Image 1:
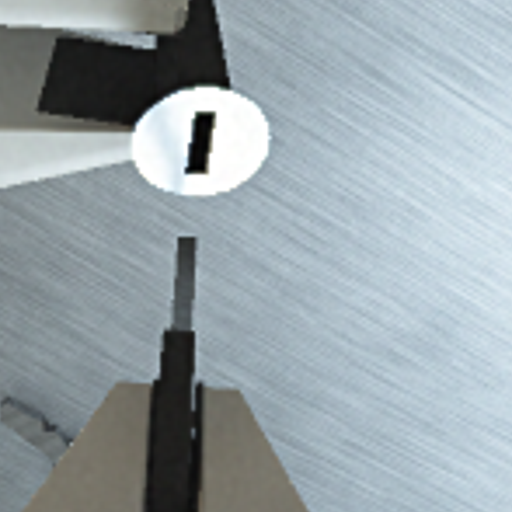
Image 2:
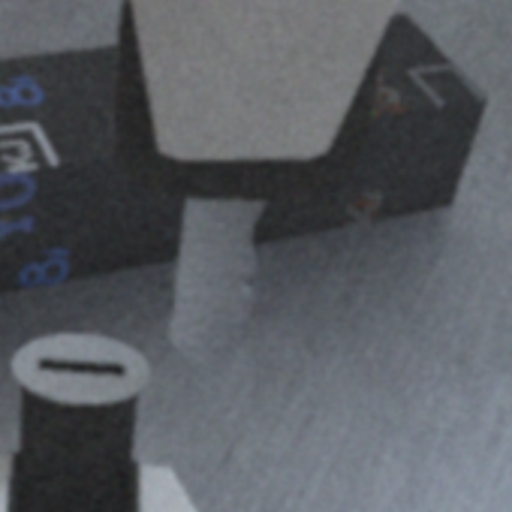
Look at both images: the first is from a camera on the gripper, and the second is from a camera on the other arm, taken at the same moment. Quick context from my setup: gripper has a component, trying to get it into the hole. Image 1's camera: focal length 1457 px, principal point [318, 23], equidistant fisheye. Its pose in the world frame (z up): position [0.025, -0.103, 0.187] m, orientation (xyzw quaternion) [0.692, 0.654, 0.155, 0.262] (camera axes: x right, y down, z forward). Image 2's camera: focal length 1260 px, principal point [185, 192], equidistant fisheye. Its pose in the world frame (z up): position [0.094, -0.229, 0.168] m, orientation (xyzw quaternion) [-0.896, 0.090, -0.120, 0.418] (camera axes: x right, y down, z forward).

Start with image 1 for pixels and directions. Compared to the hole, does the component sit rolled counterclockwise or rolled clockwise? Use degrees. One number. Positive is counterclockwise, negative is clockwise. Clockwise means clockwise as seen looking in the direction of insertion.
+5
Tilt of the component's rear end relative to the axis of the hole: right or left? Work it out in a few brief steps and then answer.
Leading end at [187, 247]
30 mm back along its center line: [174, 456]
If it were straight, that would be at [219, 458]
The difference has a component of 43.8 px left
At about 10.28 px/mm, that's 43.8 / 10.28 = 4.3 mm
Its rear end leans asin(4.3 / 30) = 8° that way, so its leading end points right
So: left
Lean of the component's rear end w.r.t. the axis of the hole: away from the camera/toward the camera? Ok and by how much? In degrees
toward, 2°
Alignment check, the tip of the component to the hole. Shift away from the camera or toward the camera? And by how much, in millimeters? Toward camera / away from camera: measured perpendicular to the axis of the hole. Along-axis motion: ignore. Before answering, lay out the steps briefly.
Image 1: leading end at [187, 247], hole at [200, 143]
Image 2: leading end at [207, 358], hole at [81, 367]
Let g be the gap along the axis, d the offset away from image 1's camera, and s the offset to the right in image 1
s ≈ -3.2 mm
In image 1 it looks 11.3 mm out along the axis: 0.64 g + 0.76 d + 0.01 s = 11.3
In image 2 it looks 13.3 mm across the axis (right is positive): 0.98 d - 0.22 s = 13.3
Solving: g = 2.4 mm, d = 12.9 mm
So: toward, 12.9 mm
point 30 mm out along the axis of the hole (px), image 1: [235, 349]
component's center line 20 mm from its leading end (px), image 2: [229, 197]
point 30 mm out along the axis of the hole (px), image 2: [100, 100]
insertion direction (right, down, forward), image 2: [-0.10, 0.92, 0.37]
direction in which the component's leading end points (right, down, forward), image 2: [-0.10, 0.86, 0.50]
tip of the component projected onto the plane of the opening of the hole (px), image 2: [205, 376]
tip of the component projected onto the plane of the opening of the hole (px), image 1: [185, 233]
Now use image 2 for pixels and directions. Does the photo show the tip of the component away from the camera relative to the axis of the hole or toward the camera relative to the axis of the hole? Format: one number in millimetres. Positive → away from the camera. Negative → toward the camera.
+0.5
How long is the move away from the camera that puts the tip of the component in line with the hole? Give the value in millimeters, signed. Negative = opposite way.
-0.5
